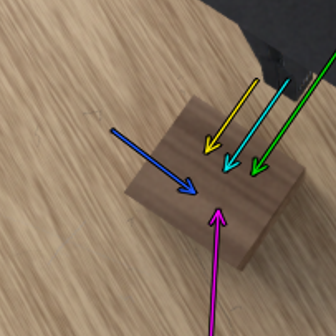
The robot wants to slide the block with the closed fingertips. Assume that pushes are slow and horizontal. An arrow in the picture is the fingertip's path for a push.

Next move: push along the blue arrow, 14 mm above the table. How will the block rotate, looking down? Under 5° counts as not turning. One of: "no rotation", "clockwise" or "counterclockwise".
counterclockwise
